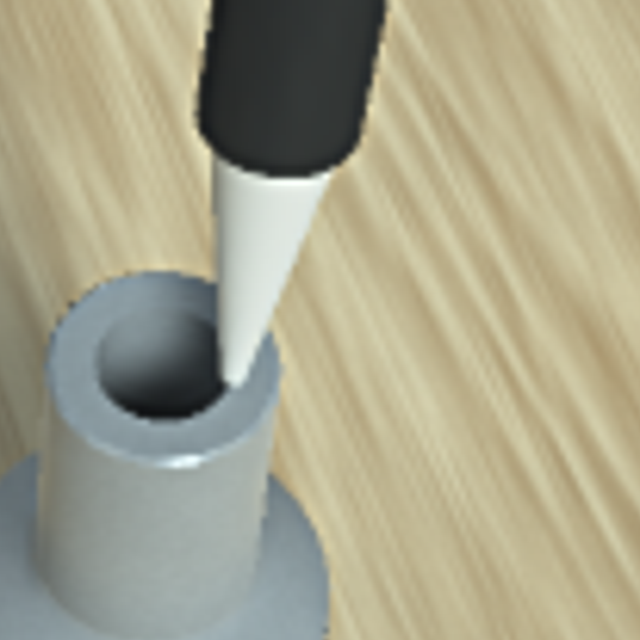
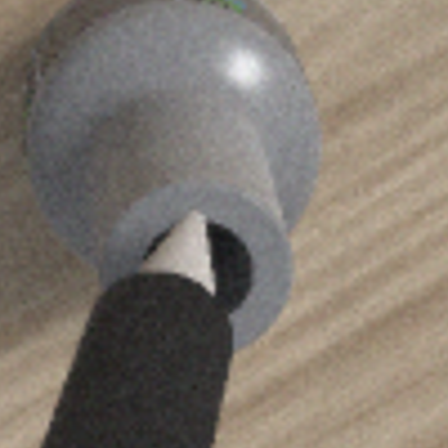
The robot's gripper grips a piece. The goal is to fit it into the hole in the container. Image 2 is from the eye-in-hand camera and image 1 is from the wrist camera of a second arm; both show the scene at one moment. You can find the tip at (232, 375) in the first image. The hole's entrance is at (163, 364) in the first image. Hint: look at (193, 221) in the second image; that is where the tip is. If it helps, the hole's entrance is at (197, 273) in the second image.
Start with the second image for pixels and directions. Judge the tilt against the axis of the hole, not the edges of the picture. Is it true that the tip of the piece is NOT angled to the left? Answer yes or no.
yes
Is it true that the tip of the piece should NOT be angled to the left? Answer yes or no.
no
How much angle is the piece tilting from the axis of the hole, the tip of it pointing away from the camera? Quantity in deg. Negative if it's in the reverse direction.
2
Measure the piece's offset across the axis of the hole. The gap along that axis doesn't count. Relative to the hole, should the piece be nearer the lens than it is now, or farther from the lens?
Farther
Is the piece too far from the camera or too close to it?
Too close to the camera, by 4.7 mm.
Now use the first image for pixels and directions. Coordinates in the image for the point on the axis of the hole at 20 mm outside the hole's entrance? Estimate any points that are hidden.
(180, 195)
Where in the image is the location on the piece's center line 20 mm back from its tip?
(269, 168)
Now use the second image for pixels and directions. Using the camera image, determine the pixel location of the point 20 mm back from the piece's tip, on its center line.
(166, 316)
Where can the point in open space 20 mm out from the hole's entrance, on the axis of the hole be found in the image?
(216, 376)
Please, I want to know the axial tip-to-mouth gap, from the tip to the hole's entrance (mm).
0.3
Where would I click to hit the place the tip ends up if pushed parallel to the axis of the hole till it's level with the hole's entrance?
(193, 219)
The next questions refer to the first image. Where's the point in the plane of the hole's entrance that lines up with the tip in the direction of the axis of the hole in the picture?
(232, 377)
